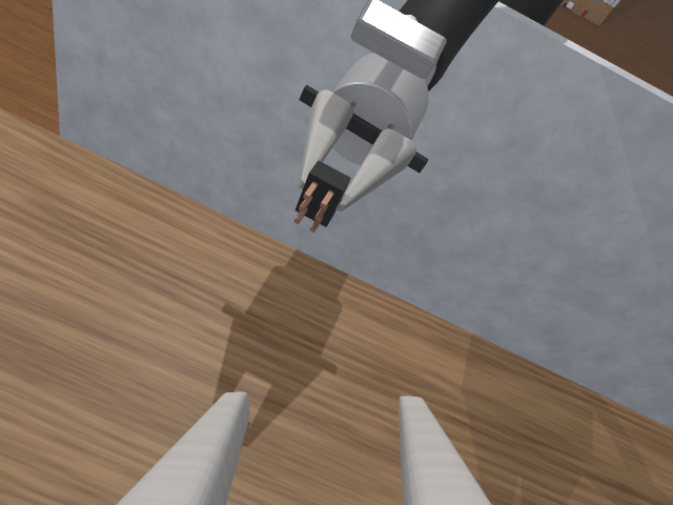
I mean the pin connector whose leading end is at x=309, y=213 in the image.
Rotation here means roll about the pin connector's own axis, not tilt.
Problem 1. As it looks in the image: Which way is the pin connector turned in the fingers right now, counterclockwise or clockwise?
Counterclockwise
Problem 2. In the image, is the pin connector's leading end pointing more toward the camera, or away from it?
Toward
